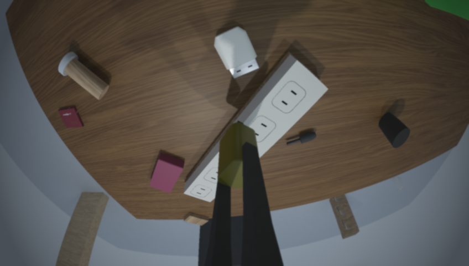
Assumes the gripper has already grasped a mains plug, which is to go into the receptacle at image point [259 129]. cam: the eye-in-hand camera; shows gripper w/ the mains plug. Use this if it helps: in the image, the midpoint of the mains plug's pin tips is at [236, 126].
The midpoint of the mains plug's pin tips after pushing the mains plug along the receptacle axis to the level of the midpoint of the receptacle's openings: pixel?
[236, 126]
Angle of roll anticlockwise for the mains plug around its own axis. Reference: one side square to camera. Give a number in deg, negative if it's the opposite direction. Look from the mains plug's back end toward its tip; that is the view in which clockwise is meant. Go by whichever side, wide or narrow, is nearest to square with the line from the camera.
-34
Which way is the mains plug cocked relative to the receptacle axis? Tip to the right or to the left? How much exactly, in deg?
right, 1°
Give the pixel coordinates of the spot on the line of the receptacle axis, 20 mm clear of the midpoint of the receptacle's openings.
[263, 143]
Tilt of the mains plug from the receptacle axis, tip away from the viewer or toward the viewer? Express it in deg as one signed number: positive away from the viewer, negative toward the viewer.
1
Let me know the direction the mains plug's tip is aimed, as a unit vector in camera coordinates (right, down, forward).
[-0.02, -0.63, 0.78]
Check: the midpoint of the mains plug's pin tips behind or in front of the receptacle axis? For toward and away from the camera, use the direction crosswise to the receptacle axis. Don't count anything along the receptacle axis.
in front
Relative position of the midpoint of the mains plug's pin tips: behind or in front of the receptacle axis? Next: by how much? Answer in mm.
in front, 7.9 mm
